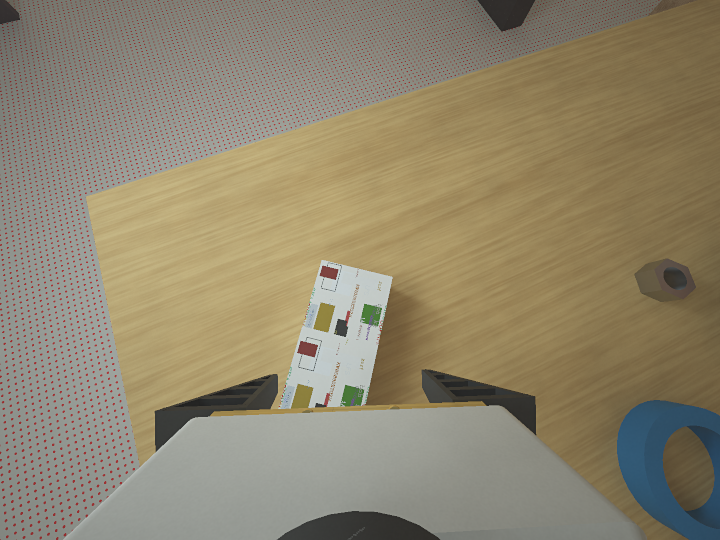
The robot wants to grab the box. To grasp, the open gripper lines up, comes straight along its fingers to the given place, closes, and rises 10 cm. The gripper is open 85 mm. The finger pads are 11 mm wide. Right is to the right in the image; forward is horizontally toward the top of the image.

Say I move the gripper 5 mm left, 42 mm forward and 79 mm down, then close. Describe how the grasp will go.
It's held firmly, and lifts cleanly.

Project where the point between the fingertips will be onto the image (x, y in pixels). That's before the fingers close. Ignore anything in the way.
(344, 318)
